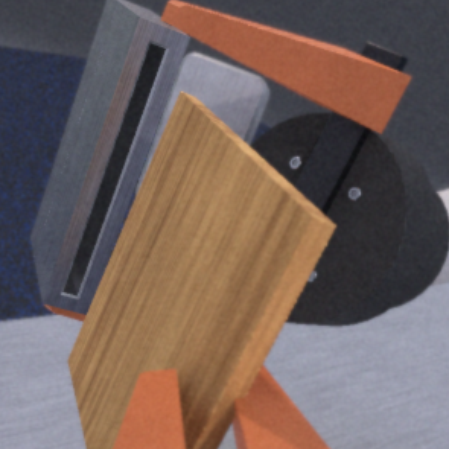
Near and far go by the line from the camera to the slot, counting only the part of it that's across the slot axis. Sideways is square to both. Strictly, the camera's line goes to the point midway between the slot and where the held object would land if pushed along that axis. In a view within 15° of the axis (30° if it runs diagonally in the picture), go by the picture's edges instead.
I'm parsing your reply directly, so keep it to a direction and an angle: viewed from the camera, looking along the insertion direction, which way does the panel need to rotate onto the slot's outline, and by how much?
counterclockwise 2°

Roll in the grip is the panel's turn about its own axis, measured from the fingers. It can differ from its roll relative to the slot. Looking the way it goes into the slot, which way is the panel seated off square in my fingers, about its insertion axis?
Clockwise

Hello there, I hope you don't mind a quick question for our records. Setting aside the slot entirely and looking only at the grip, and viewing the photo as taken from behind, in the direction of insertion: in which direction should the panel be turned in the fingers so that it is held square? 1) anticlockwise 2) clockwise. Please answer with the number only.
1

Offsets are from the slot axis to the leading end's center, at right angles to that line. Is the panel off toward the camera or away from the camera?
away from the camera

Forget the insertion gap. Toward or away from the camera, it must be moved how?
Toward the camera

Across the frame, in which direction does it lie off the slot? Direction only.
left

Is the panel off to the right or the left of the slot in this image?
The left
